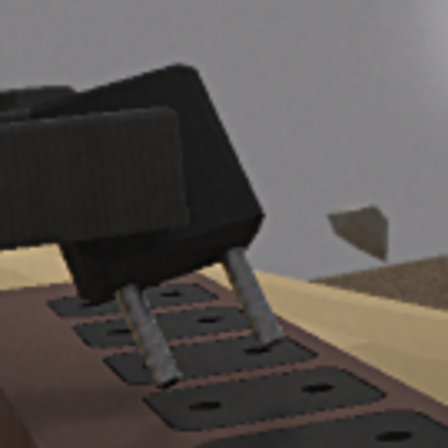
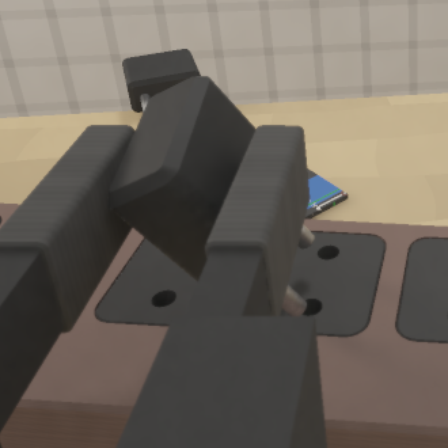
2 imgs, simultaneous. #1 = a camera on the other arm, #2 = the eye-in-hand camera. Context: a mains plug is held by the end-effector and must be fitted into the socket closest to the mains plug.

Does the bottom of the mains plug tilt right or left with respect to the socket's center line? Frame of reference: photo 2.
right
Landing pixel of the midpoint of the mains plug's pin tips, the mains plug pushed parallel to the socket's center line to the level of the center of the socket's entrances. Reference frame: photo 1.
(226, 399)
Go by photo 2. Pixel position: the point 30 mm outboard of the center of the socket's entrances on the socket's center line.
(310, 173)
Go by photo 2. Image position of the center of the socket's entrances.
(319, 278)
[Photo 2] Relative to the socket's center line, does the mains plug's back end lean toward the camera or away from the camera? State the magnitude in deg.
toward, 5 deg
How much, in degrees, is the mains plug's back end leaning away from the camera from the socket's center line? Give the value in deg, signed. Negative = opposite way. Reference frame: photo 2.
-5
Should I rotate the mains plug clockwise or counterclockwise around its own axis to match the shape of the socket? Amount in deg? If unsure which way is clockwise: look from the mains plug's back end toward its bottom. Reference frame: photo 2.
clockwise, 5 deg
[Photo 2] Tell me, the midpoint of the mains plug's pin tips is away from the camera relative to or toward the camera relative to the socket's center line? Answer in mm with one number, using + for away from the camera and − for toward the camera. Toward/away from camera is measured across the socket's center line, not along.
-4.6
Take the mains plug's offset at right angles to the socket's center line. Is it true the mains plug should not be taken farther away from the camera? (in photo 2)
No
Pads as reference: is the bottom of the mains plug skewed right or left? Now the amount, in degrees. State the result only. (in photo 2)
right, 28 deg
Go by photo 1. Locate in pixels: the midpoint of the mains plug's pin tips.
(222, 365)
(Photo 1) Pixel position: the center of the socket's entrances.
(262, 397)
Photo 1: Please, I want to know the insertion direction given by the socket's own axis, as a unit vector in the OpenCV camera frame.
[0.07, 1.00, 0.05]
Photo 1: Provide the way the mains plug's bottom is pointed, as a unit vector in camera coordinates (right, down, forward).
[0.45, 0.85, -0.27]
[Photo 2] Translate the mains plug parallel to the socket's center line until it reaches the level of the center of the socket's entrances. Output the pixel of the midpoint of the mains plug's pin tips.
(305, 293)
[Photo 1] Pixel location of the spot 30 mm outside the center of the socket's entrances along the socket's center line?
(244, 215)
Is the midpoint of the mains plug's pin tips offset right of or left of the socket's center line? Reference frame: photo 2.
left
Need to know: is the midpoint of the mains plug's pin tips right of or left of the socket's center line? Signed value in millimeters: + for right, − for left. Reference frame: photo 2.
-3.6
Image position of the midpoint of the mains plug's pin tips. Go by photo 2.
(303, 274)
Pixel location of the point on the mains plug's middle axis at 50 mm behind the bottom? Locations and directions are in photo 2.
(155, 130)
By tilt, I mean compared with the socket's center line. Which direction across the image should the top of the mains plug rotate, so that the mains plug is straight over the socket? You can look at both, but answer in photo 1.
Right
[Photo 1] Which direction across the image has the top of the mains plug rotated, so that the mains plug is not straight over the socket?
Left
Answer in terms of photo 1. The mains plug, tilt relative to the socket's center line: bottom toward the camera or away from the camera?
toward
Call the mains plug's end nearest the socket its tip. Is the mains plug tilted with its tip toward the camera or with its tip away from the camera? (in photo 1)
It's tilted 24° with its tip toward the camera.
